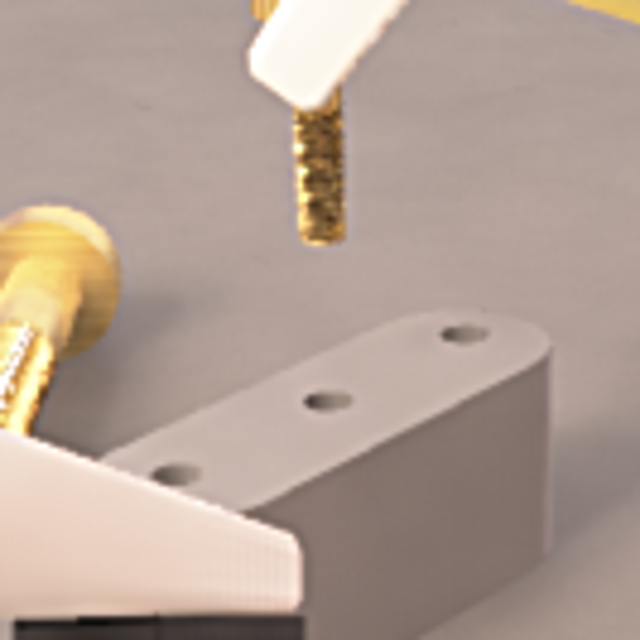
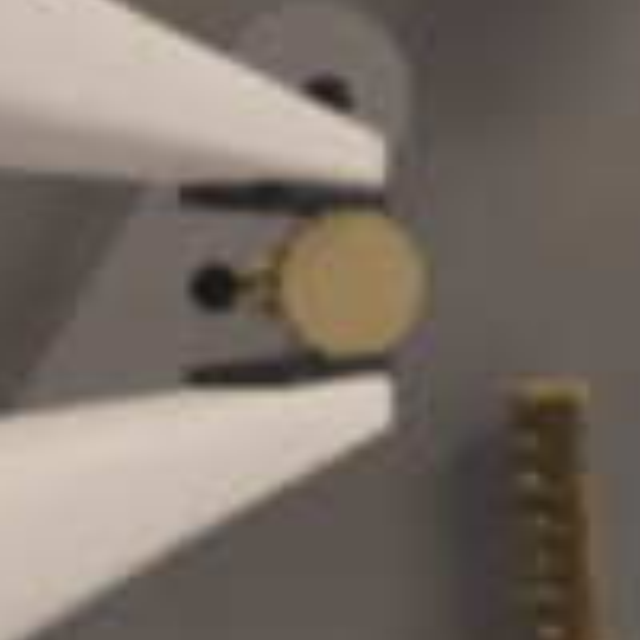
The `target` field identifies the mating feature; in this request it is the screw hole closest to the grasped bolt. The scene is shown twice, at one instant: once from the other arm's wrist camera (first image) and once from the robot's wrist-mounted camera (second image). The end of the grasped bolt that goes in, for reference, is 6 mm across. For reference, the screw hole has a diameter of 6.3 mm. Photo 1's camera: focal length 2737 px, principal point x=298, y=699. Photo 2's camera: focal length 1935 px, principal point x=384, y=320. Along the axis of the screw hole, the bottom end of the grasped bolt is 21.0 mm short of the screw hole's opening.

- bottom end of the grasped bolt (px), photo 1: x=322, y=237
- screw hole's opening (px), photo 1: x=328, y=401
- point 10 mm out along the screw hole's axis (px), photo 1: x=325, y=324
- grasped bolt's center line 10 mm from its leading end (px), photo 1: x=319, y=156
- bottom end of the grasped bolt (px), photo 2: x=262, y=287
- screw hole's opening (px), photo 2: x=215, y=288
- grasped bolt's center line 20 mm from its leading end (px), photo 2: x=316, y=284
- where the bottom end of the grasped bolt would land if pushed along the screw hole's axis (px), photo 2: x=215, y=288
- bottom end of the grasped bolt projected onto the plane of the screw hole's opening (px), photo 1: x=329, y=401
